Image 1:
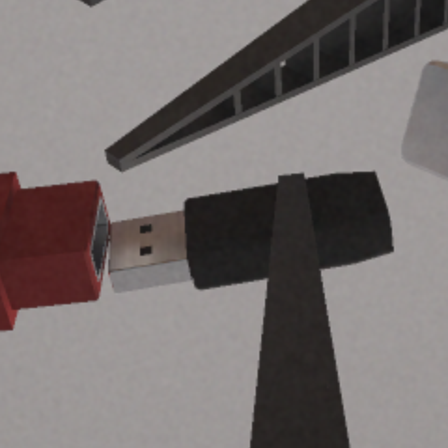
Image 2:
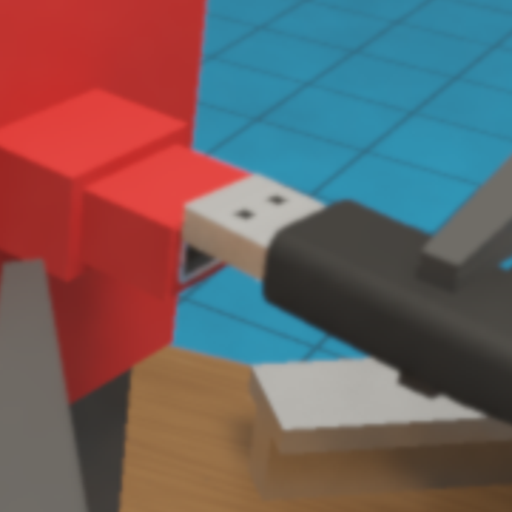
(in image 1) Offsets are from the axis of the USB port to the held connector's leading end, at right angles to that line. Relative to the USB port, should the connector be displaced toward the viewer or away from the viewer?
Toward the viewer
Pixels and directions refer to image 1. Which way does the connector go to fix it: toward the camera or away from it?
Toward the camera, 4.5 mm.
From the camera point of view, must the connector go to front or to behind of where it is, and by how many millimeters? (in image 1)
To front, 4.5 mm
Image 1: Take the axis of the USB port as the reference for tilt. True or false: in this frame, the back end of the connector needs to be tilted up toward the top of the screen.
False
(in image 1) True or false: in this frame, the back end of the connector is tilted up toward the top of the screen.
True
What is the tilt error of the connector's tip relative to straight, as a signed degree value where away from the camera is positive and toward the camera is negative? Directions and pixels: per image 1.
-3°
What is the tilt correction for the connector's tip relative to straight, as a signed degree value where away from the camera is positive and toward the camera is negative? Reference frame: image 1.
+3°
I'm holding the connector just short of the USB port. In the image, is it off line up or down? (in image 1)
down
